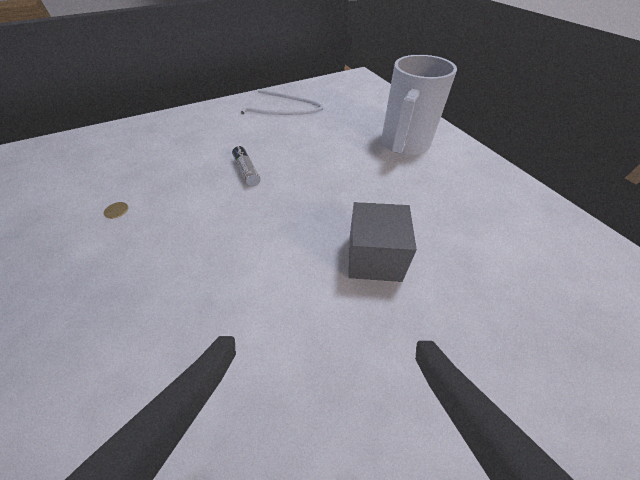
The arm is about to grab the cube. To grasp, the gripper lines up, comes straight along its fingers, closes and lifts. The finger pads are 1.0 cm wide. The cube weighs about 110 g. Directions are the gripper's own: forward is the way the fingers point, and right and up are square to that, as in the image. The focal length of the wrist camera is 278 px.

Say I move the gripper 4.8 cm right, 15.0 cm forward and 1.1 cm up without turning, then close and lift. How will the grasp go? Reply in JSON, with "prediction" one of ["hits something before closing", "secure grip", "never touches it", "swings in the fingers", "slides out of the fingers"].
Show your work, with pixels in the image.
Open fingertips: [336, 246] and [418, 247]
Their height above the table: 1.6 cm
Way in: clear.
The fingers overlap it by 4.1 cm from their tips.
Width at the pads: 5.0 cm
Once gripped, the pads press on it head-on.
Weight: about 110 g
Center of mass: [378, 242]
The pads can hold that.
Answer: {"prediction": "secure grip"}

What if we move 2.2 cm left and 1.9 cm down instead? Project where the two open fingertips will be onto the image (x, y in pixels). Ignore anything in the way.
[187, 385] and [360, 389]

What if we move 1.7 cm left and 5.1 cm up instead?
[187, 228] and [383, 231]

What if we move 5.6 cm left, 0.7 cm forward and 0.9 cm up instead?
[117, 317] and [286, 320]

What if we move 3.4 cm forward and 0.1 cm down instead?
[255, 313] and [396, 316]

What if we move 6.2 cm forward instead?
[266, 291] and [385, 294]

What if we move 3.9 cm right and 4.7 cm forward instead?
[327, 302] and [458, 305]

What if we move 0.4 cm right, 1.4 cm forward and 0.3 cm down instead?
[253, 335] and [413, 339]

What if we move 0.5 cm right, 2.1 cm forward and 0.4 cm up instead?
[258, 315] and [413, 319]
